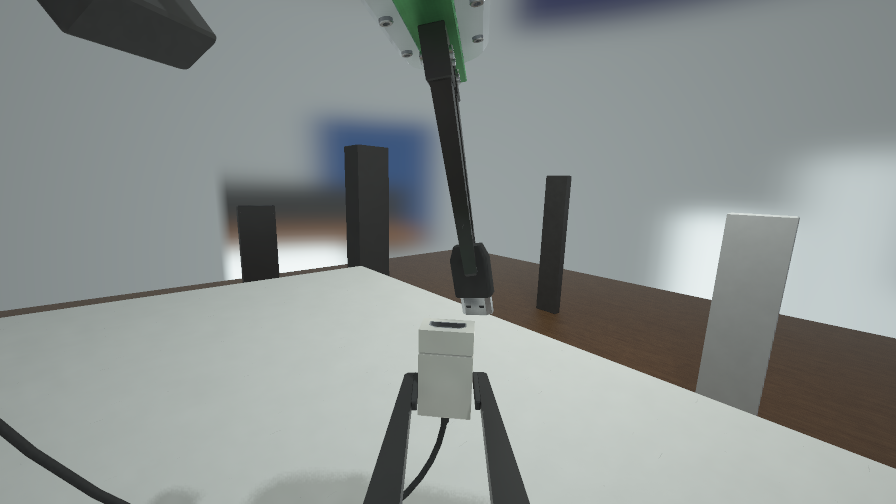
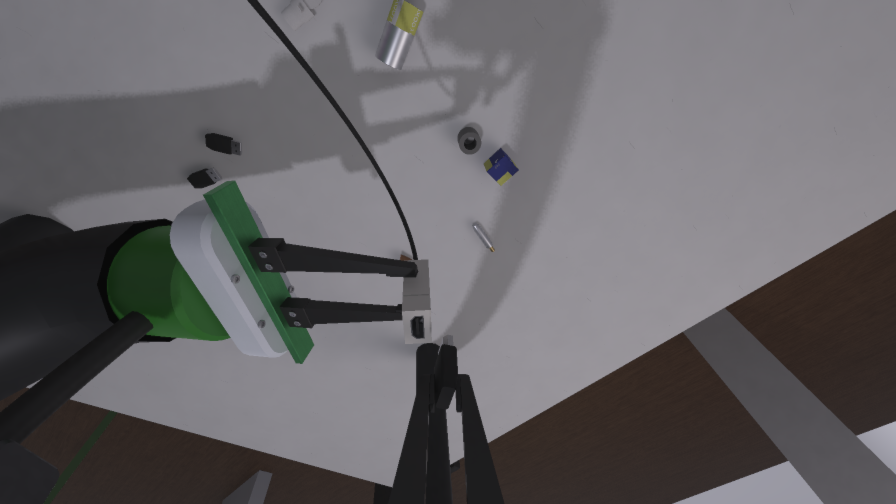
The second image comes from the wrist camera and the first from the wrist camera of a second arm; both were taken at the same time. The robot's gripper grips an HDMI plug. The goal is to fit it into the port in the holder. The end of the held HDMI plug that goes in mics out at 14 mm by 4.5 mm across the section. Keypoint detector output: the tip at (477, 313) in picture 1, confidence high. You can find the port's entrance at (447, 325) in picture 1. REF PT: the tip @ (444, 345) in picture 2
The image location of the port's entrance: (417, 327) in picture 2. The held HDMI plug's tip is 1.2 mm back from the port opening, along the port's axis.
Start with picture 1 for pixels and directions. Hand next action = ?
Swing the HDMI plug's tail end 10.2 degrees to the right and 3.1 degrees away from the viewer, pivoting on its tip. Twist it 15.1 degrees anticlockwise, as seen from its tail end. Shift the HDMI plug 13.0 mm to the left and 12.5 mm toward the viewer. Then slide it straight in.

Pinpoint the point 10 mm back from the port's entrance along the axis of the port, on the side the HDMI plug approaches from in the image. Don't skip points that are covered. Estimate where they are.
(448, 302)

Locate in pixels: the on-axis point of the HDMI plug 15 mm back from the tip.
(473, 282)

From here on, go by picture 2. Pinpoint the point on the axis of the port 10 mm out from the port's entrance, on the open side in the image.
(417, 344)

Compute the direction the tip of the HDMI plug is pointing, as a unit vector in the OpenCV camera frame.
[-0.01, -0.43, 0.90]

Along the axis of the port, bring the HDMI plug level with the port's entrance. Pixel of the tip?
(444, 343)

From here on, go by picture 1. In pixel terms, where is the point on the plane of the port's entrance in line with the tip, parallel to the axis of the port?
(477, 315)

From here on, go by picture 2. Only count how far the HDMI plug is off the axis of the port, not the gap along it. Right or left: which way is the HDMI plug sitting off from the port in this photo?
right
